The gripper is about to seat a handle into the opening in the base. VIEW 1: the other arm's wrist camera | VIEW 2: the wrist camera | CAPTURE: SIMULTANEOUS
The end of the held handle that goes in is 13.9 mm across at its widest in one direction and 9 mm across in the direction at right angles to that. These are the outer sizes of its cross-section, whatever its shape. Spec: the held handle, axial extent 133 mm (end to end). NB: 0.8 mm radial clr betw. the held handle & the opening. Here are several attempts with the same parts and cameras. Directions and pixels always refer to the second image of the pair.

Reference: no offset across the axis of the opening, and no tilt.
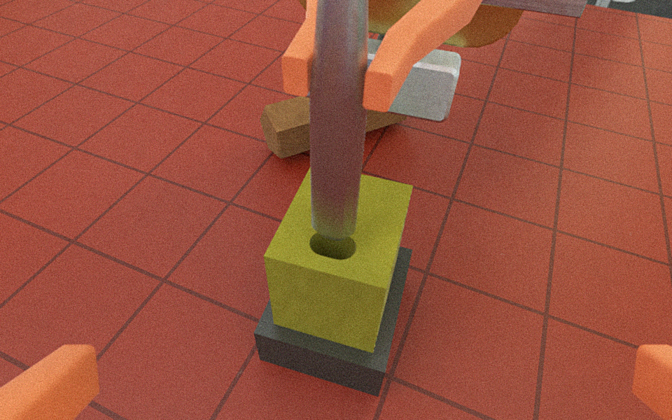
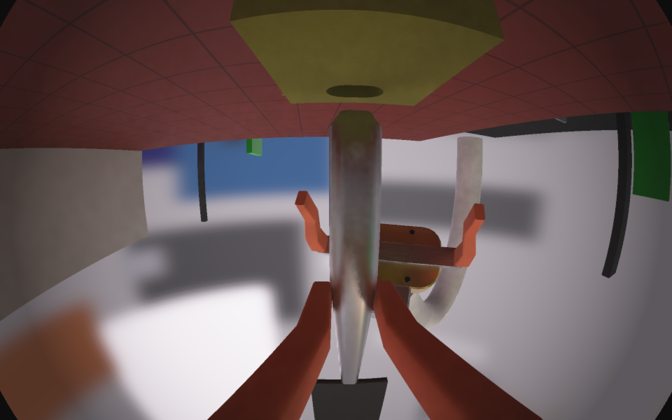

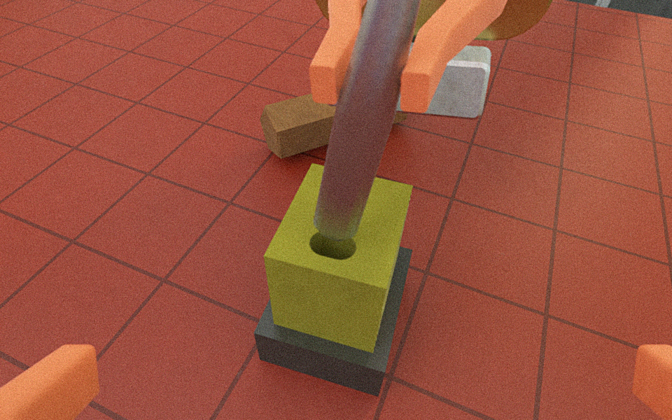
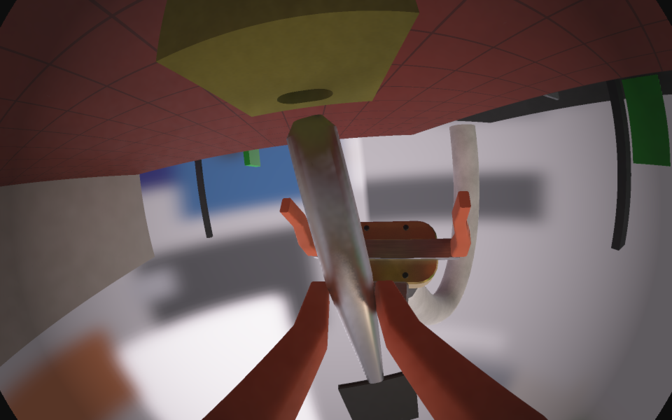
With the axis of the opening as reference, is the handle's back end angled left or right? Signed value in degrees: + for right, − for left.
7.9

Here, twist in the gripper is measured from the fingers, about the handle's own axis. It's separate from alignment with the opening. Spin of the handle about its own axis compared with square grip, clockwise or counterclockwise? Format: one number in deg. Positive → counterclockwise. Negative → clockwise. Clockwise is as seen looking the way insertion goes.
0.2

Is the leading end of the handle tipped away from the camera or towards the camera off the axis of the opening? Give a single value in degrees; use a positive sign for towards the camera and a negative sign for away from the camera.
-1.6

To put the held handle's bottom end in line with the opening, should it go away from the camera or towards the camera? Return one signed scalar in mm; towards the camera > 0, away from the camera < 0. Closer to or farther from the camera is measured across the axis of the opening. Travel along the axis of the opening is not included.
0.4
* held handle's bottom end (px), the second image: [307, 119]

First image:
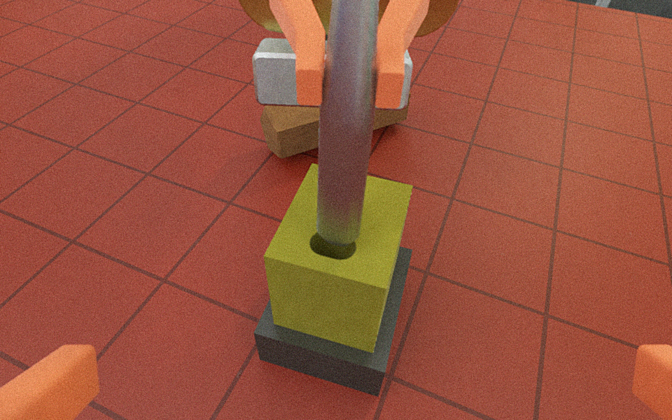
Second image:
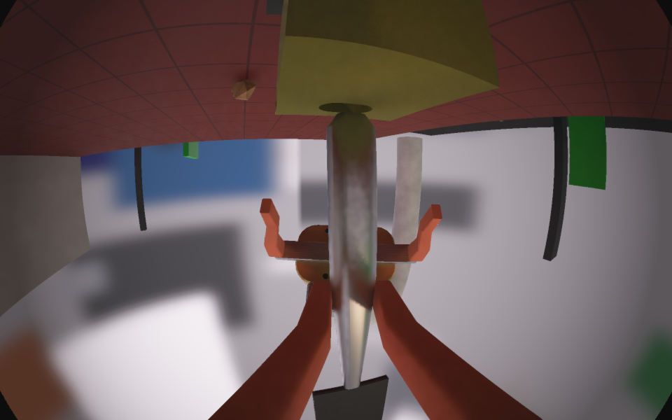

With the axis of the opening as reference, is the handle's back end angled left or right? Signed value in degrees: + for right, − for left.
1.2

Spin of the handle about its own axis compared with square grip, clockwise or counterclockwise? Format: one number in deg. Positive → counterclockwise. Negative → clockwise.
-15.4

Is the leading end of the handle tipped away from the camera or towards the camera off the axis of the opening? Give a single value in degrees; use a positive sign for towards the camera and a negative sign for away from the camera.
-3.8

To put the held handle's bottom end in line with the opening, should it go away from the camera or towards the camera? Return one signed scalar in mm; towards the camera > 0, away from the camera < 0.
-0.6
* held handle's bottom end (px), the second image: [350, 115]

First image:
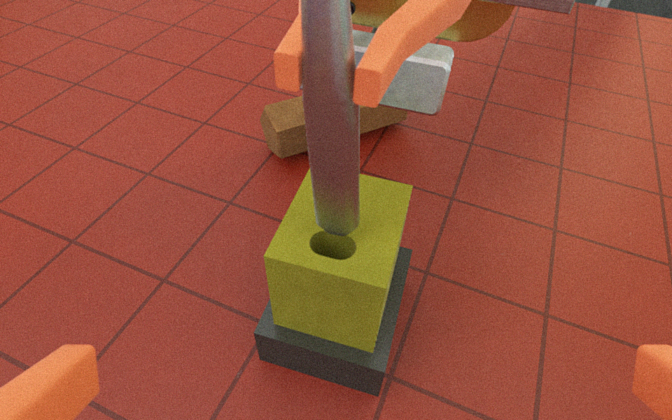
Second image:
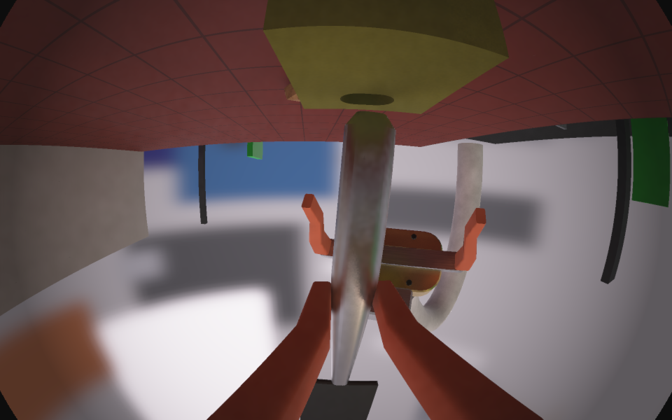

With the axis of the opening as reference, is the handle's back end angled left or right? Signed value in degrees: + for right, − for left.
-4.2

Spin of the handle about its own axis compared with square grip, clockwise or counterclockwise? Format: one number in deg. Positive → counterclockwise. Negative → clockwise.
0.0

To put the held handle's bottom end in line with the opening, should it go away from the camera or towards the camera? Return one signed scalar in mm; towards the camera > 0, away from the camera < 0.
-2.7
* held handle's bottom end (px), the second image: [371, 114]
